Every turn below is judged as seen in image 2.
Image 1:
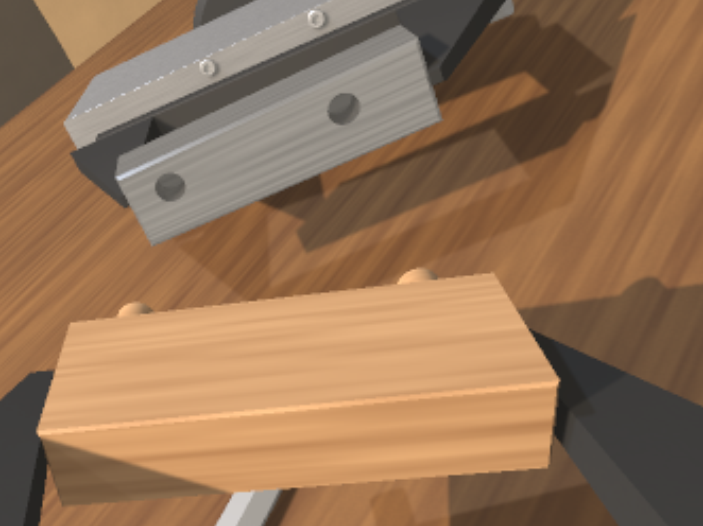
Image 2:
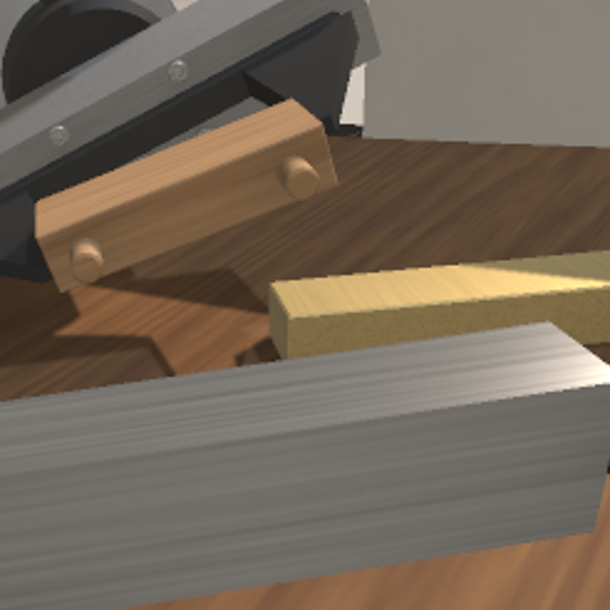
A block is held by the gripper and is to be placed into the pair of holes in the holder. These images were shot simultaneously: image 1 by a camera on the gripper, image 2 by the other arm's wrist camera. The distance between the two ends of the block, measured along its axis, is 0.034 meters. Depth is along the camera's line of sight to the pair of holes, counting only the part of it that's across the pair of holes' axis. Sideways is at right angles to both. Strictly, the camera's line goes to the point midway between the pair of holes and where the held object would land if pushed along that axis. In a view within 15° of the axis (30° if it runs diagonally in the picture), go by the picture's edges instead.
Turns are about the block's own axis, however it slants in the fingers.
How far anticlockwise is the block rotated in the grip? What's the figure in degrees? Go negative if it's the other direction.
-5
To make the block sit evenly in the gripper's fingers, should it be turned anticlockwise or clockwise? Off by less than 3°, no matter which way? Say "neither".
Anticlockwise
